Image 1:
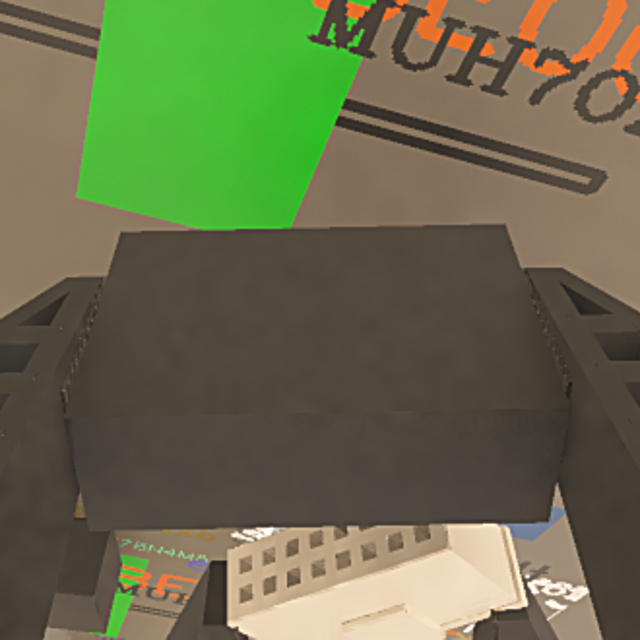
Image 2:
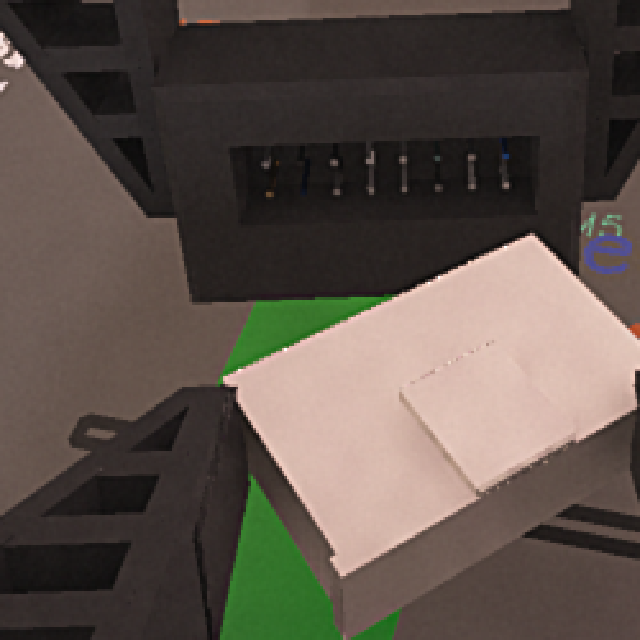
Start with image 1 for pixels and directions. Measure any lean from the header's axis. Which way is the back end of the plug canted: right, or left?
It's canted right.

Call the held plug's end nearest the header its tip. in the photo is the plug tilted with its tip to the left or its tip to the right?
left

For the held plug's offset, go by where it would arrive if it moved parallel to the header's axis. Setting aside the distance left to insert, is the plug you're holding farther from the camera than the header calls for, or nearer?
Farther

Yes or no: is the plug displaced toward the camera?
No

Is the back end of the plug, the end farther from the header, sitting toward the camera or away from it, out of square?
Away from it

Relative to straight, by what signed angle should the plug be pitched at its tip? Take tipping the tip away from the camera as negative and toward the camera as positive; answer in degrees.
-13°

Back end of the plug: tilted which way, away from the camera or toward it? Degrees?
Away from the camera, 13°
